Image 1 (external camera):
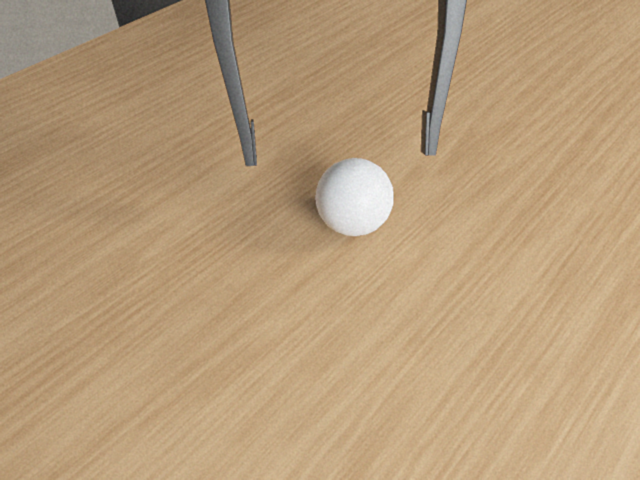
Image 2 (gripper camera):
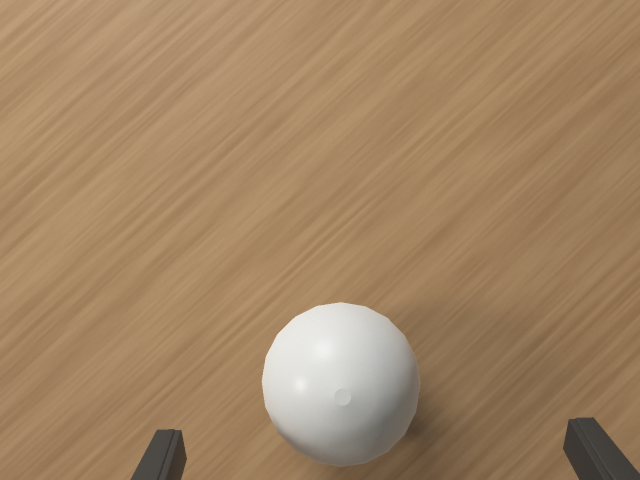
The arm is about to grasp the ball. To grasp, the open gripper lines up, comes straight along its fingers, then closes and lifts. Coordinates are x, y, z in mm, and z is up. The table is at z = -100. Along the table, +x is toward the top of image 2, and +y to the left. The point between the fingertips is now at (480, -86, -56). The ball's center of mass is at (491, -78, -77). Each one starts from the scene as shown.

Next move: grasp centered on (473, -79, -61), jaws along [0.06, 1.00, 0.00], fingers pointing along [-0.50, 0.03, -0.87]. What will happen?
It slips out as the fingers close.

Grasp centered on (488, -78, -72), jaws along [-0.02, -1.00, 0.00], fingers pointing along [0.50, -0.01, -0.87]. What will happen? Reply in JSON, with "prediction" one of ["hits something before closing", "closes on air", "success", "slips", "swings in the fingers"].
{"prediction": "success"}

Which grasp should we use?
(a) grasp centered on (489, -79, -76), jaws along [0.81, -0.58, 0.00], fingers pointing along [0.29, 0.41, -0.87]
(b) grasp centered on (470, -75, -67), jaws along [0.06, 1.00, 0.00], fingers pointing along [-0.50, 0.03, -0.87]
(a)

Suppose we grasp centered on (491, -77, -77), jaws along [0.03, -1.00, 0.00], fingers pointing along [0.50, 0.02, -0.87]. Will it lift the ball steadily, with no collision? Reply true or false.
true

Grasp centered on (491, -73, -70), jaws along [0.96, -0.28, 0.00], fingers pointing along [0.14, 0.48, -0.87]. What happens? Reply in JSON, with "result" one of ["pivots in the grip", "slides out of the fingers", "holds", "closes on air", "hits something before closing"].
{"result": "holds"}

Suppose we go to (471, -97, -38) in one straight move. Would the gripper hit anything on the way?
No

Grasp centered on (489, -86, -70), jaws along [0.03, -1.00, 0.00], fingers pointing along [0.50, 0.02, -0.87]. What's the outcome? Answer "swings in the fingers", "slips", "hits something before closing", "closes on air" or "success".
success

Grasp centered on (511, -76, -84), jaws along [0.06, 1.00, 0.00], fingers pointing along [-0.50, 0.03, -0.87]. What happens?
A finger catches its edge, and pushes it aside.

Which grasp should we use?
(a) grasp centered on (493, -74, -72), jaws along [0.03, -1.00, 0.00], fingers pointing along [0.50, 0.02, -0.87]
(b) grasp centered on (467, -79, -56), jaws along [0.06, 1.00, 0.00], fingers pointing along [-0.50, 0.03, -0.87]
(a)

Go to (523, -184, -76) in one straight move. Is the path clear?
No

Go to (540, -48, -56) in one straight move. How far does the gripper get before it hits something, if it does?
All the way
